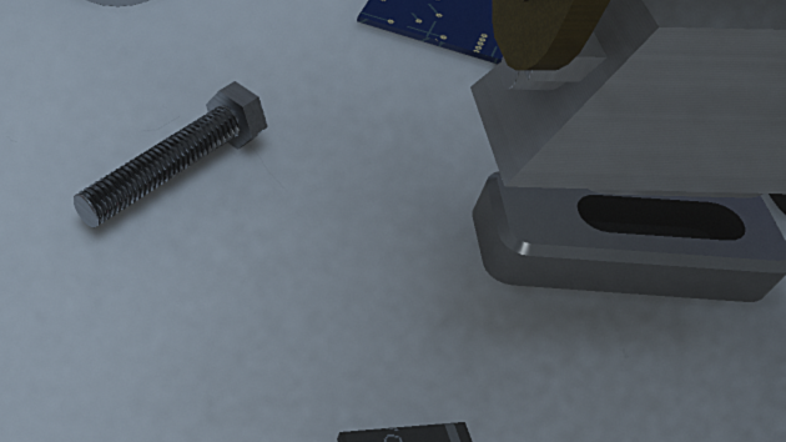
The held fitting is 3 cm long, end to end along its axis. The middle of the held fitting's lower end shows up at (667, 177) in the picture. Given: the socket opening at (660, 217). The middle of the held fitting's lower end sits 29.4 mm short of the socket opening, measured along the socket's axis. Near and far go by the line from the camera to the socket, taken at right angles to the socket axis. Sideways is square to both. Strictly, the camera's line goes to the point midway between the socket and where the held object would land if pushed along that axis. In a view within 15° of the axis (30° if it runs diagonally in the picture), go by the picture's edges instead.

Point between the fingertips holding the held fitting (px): (733, 51)
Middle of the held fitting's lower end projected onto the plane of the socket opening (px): (583, 294)

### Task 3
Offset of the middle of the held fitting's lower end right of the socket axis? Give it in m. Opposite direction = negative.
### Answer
-0.0026

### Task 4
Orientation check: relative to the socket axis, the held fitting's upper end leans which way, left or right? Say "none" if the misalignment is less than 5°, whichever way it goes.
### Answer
none

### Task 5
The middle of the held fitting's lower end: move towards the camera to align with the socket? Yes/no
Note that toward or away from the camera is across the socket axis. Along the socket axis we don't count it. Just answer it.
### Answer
No

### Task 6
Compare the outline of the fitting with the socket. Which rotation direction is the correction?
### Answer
Clockwise

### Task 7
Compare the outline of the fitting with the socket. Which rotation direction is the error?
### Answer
Counterclockwise
